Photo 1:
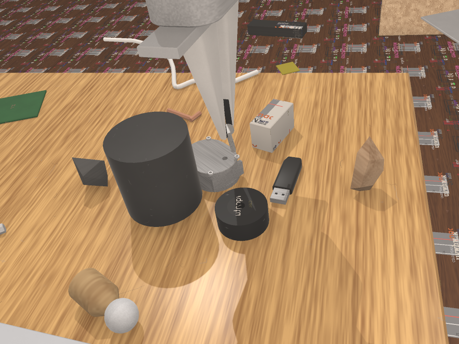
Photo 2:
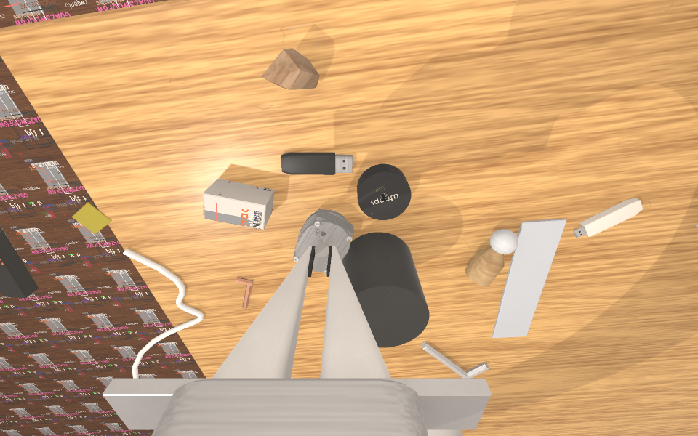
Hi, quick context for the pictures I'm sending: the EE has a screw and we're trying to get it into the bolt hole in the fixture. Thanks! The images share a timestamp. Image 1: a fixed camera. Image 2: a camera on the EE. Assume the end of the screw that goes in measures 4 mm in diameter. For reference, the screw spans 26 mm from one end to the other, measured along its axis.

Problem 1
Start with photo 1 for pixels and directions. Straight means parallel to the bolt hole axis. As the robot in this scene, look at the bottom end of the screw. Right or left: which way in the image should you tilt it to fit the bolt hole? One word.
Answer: left

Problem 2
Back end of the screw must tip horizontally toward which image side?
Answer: Right

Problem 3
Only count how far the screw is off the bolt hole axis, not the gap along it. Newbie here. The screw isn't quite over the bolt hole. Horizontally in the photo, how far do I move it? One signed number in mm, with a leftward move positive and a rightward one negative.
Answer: +7.7 mm

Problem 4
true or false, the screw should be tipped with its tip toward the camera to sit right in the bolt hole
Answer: true

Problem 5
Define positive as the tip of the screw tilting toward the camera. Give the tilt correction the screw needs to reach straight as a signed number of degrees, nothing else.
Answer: 12.4
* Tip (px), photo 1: (233, 150)
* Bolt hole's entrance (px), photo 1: (224, 158)
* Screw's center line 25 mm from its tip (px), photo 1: (227, 129)
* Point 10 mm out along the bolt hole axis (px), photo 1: (223, 148)
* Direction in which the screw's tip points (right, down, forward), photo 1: [0.19, 0.58, 0.79]
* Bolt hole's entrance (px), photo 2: (322, 233)
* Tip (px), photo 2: (316, 230)
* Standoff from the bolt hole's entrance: 6.4 mm
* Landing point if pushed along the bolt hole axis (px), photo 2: (317, 225)
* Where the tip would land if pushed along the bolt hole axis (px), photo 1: (234, 156)
